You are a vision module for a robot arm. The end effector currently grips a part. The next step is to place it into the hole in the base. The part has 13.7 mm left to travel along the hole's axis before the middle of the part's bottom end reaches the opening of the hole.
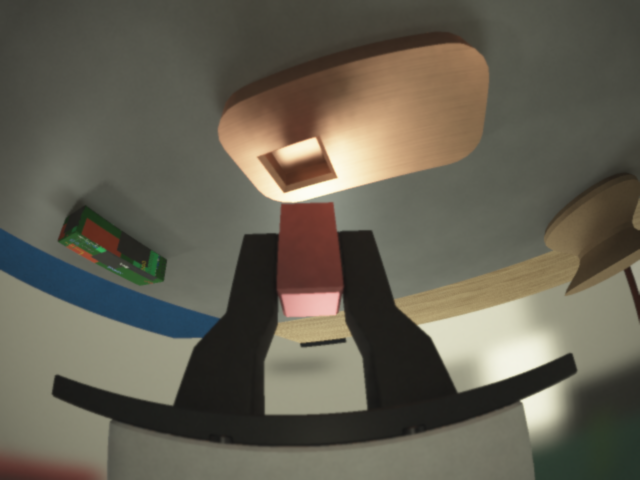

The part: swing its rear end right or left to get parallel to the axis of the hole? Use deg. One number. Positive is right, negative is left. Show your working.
Leading end at [307, 218]
20 mm back along its center line: [309, 273]
If it were straight, that would be at [312, 279]
The difference has a component of 2.2 px left
At about 3.71 px/mm, that's 2.2 / 3.71 = 0.6 mm
Its rear end leans asin(0.6 / 20) = 2° that way, so its leading end points right
=> 2
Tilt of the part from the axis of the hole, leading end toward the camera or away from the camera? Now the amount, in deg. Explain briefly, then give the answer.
If it were straight, the part would be seen about 57° from end-on
It's seen about 47° from end-on
Its rear end leans 57 - 47 = 10° toward the camera, so its leading end points away from the camera
=> away, 10°
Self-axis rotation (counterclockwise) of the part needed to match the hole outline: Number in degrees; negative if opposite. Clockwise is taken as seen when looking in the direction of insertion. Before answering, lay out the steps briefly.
Across its leading end, its midline runs from [286, 218] to [328, 217]
Matched to the hole, that would run from [288, 223] to [327, 212]
So it's rolled about 20° clockwise
=> 20
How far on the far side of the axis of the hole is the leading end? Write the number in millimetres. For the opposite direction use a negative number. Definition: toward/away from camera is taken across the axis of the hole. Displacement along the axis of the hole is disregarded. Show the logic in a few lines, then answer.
Leading end at [307, 218], hole at [299, 167]
Gap along the axis ≈ 13.7 mm
Pushed straight in, it lands at [305, 184]
Its miss has a component of 17.2 px away from the camera
Scale that way ≈ 2.05 px/mm
Offset = 17.2 / 2.05 = 8.4 mm
=> 8.4
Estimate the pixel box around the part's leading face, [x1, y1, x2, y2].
[284, 202, 329, 232]
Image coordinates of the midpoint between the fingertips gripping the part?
[308, 242]
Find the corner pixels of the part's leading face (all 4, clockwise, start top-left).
[284, 203], [329, 202], [328, 231], [288, 232]
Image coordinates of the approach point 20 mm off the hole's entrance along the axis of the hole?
[302, 220]
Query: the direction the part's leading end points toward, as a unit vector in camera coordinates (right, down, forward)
[-0.06, -0.78, 0.63]
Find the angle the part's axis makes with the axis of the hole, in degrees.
10°
